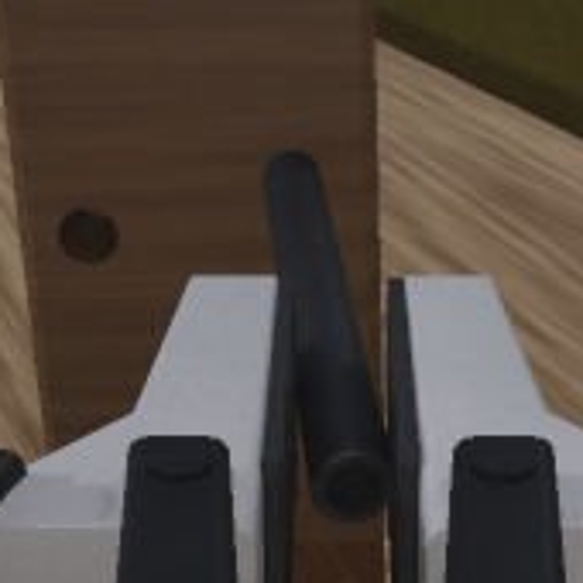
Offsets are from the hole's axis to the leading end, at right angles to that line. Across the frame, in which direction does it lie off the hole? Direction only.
right

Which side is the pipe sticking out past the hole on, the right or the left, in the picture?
right

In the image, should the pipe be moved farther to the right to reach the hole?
No

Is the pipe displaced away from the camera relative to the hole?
No

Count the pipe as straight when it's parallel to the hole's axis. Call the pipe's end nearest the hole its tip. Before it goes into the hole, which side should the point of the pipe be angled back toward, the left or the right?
It should be angled back toward the right.

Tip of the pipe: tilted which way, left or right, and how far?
7° to the left

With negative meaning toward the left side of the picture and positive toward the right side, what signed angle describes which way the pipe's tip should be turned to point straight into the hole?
+7°
